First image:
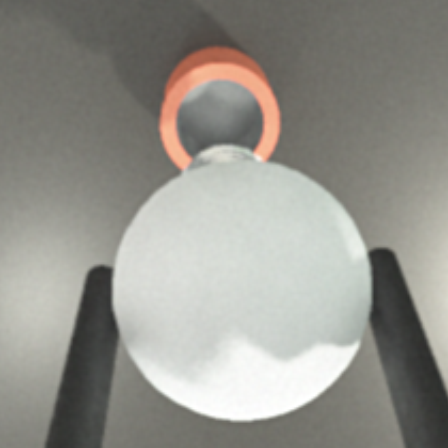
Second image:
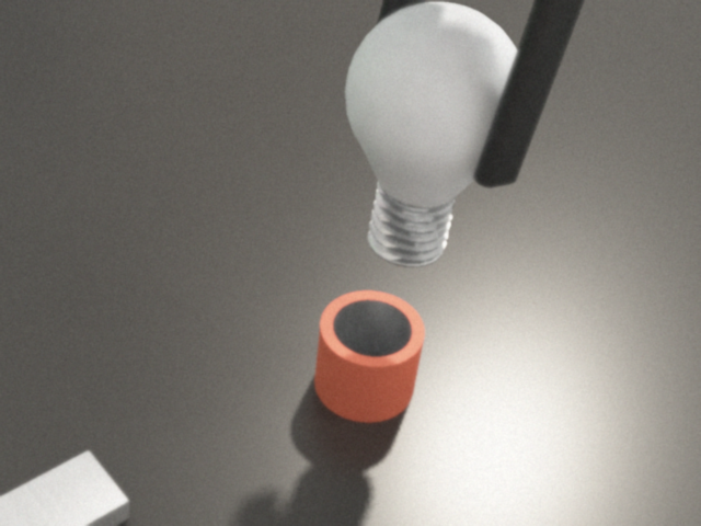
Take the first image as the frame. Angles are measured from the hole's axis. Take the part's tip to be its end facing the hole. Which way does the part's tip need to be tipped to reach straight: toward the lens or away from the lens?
Away from the lens, by 3°.
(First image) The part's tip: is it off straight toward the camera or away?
Toward, by 3°.
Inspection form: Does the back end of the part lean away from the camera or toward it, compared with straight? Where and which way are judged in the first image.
The back end leans 3° away from the camera.
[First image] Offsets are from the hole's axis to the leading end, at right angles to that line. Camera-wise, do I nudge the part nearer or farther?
nearer
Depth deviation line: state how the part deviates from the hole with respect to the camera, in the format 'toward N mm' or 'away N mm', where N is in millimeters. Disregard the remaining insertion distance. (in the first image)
away 5.4 mm
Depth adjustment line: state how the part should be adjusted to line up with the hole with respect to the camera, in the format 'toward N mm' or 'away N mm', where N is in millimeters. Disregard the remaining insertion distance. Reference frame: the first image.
toward 5.4 mm
